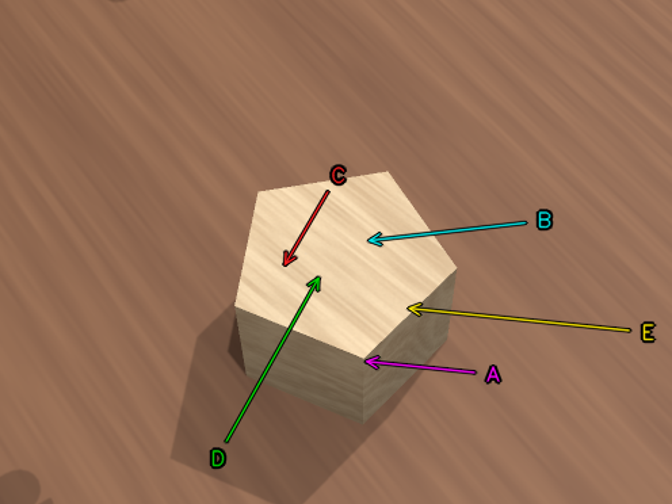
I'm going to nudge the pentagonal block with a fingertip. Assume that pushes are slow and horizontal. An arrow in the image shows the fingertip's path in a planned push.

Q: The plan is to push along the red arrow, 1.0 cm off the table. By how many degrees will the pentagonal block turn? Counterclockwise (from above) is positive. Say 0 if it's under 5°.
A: 28
